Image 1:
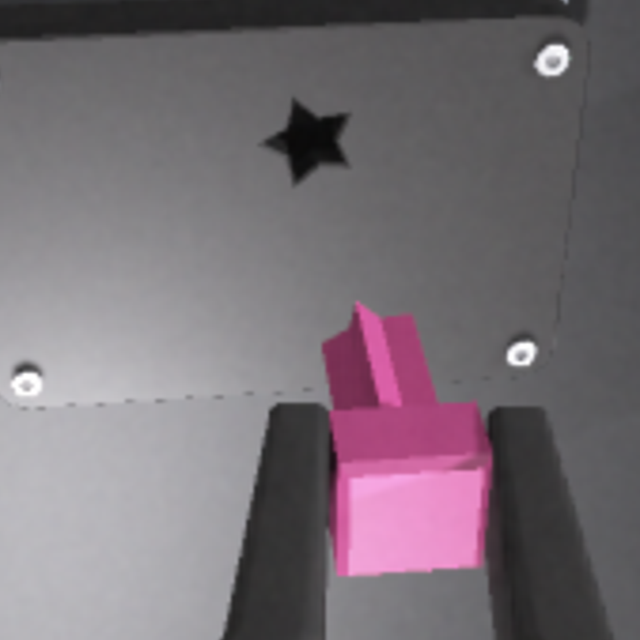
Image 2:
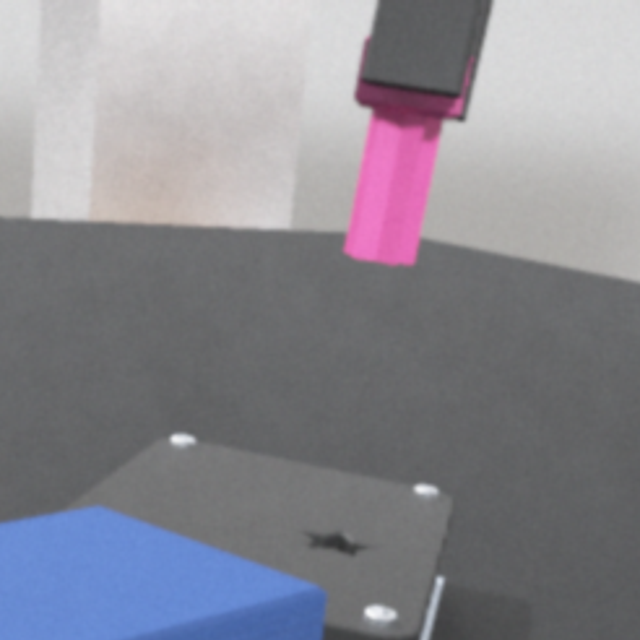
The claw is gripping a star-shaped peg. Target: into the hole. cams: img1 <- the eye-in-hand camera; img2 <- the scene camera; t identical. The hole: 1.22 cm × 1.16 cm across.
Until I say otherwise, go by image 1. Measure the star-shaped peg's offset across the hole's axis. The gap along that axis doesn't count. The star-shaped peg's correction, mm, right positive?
-1.7 mm
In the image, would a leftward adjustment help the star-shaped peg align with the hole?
Yes
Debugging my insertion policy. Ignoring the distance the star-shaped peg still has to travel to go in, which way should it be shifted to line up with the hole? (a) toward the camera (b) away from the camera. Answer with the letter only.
a
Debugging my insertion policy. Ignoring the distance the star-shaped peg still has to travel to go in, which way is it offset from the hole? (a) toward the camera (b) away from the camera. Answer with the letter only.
b
